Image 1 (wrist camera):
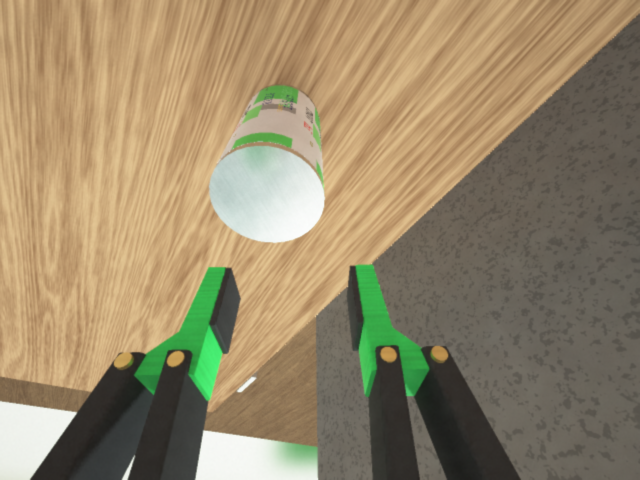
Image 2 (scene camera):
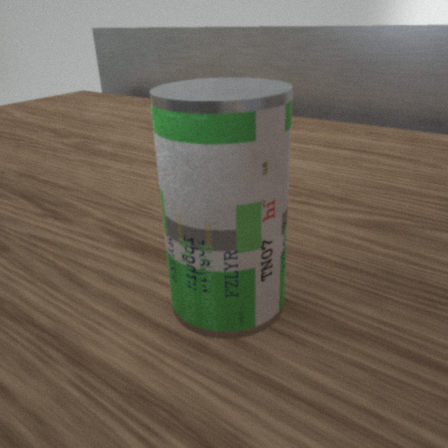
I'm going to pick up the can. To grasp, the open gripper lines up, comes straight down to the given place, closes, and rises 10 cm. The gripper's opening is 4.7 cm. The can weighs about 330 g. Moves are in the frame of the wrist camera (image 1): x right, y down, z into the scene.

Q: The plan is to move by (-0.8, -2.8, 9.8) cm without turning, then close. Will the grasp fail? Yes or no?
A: Yes
